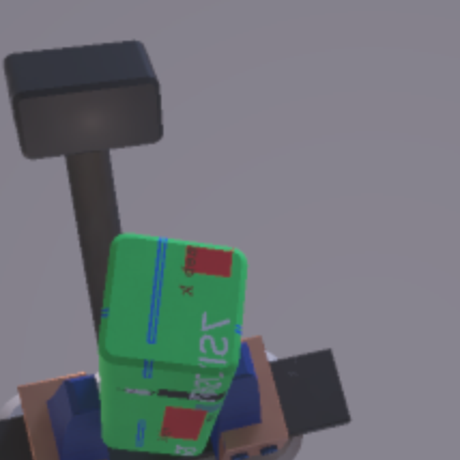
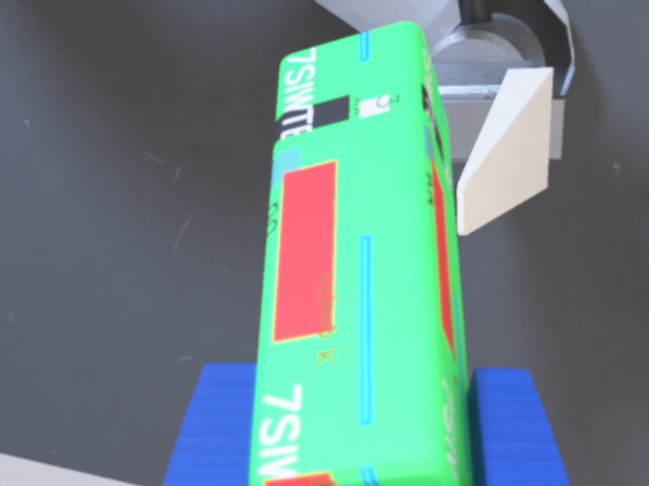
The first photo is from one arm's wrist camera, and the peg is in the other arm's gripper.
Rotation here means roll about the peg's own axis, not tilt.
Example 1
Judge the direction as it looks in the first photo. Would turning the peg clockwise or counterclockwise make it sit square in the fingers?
counterclockwise
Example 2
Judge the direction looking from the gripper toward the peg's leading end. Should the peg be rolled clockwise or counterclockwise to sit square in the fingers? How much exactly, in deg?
clockwise, 20 deg
